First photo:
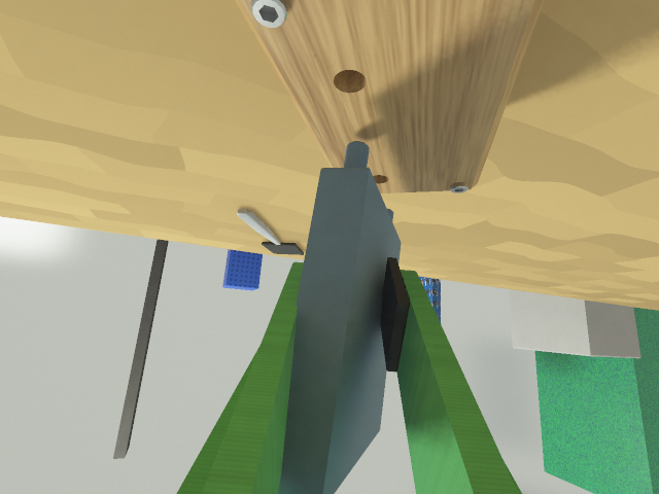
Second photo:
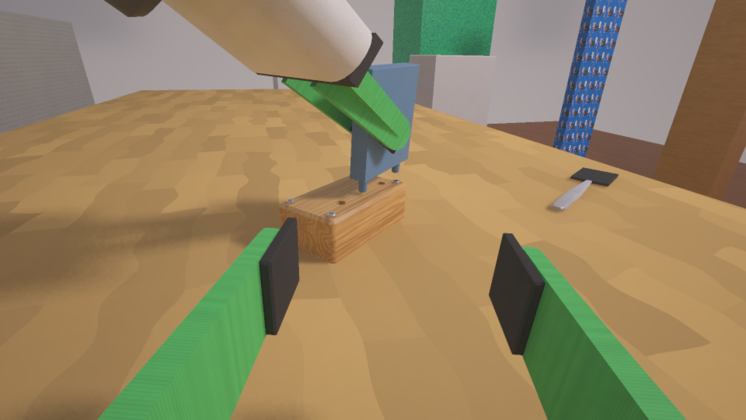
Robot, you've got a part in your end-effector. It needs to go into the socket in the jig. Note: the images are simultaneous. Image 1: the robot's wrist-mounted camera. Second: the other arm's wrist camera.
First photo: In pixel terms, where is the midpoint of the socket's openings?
(367, 142)

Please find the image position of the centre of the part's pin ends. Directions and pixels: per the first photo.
(375, 184)

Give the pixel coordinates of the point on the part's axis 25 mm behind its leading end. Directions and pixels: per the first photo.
(363, 270)

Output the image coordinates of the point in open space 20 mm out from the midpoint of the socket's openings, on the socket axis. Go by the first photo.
(364, 224)

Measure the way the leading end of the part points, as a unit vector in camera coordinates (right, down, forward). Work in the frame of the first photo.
[0.16, -0.96, 0.24]

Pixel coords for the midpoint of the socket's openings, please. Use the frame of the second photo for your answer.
(362, 192)

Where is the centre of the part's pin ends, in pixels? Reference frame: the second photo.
(379, 180)

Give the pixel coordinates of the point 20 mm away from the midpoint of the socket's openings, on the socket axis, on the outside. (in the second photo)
(362, 160)

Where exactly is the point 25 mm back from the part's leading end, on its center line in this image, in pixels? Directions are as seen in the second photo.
(383, 143)

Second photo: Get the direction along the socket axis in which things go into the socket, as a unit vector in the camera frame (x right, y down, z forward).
[-0.02, 0.92, 0.40]

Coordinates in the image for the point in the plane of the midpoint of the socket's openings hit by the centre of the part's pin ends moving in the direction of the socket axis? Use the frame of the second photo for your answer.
(379, 184)

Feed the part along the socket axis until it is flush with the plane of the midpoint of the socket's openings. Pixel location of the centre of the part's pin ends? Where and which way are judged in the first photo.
(375, 176)

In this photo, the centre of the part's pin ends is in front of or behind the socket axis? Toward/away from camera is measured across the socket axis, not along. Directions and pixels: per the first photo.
behind

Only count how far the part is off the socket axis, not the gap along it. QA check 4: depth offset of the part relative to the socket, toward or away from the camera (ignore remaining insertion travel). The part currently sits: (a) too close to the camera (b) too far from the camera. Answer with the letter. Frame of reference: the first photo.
b

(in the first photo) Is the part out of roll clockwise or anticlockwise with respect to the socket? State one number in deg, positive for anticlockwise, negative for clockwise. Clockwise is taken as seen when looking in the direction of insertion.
3

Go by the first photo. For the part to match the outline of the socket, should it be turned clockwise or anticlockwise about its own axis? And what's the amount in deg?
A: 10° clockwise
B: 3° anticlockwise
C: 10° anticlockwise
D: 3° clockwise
D

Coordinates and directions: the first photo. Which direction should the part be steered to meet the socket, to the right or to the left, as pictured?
It should be steered to the left.

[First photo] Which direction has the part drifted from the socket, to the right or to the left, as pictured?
It has drifted to the right.

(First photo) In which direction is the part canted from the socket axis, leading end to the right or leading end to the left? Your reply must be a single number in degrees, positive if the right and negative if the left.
5

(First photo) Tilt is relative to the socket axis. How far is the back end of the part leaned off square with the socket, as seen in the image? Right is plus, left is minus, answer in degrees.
-5°

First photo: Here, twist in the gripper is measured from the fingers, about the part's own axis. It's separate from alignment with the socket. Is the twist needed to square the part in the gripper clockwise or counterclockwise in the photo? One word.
clockwise

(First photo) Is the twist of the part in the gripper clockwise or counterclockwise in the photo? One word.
counterclockwise

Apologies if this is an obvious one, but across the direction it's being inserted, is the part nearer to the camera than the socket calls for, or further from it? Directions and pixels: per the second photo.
further

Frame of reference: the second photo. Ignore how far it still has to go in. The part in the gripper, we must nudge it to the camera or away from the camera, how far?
To the camera, 14.7 mm.
